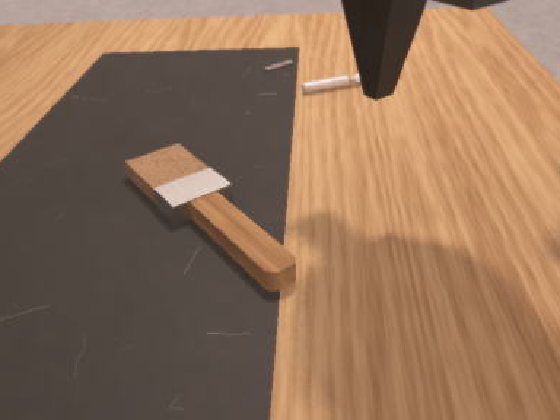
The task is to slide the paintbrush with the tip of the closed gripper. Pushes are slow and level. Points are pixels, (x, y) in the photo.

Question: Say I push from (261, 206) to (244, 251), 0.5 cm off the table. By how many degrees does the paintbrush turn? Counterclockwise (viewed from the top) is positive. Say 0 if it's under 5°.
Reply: -13
